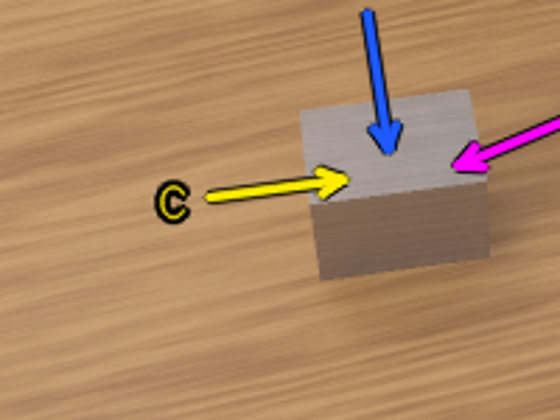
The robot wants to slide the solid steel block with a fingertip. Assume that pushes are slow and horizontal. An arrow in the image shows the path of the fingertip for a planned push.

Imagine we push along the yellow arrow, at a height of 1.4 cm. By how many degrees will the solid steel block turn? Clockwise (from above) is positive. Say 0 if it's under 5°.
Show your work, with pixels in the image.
The push goes from (209, 197) to (342, 179).
In the image, it goes mostly right.
The center of mass is at (394, 184). Projected to the push's height, it's at (393, 173).
The push's line passes through the center of mass.
Pushing right, through the center of mass, slides it with almost no turn.
Answer: 0
